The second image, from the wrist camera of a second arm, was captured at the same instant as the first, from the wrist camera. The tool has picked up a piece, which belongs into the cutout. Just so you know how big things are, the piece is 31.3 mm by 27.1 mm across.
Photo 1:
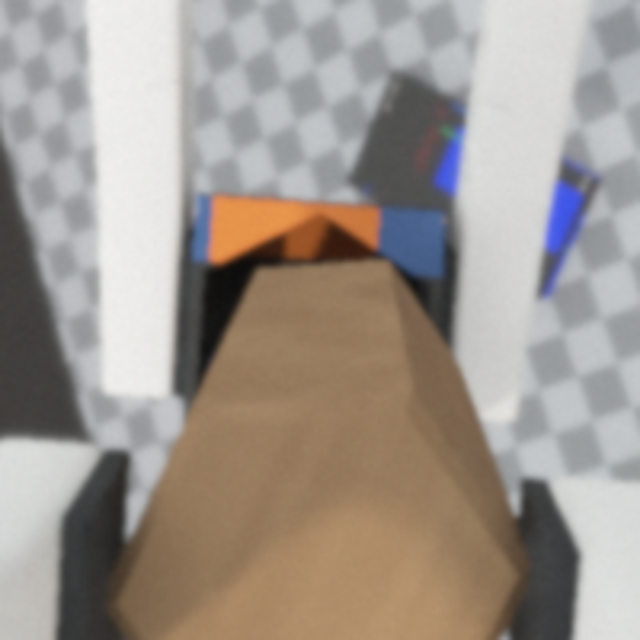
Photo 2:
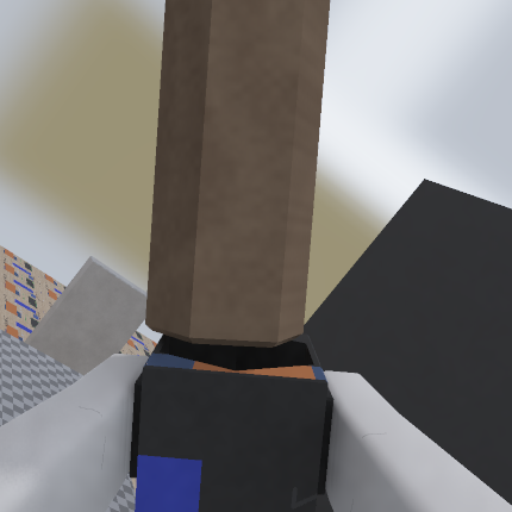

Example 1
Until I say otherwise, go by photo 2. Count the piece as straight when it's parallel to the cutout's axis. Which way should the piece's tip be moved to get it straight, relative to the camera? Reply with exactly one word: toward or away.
away
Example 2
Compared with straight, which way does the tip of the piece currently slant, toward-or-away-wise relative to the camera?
Toward the camera
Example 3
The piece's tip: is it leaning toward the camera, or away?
toward
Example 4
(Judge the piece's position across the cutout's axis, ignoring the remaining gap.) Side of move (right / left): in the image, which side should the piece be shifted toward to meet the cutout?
Right
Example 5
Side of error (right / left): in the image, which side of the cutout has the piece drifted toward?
Left
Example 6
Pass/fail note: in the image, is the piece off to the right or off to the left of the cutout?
Off to the left
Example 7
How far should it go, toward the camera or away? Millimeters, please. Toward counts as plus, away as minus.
+3.5 mm
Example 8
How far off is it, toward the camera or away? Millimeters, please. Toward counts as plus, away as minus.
-3.5 mm
